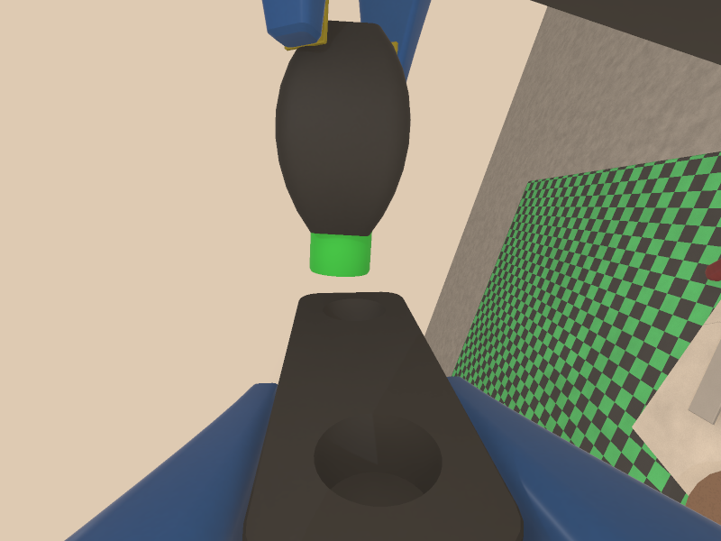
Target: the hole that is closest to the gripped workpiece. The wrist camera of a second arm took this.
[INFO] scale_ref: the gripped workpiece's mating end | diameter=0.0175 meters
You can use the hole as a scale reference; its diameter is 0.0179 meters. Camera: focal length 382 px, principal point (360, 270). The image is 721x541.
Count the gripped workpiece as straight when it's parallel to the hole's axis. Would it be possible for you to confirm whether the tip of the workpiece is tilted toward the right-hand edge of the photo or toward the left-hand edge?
It is tilted toward the left-hand edge.

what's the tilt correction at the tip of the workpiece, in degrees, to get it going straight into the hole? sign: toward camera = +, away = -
-4°

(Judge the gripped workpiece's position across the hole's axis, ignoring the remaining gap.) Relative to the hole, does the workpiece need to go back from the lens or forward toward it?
Forward toward the lens, 5 mm.

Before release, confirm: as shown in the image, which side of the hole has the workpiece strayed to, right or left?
Left

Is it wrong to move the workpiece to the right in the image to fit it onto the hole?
No

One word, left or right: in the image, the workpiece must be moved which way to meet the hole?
right
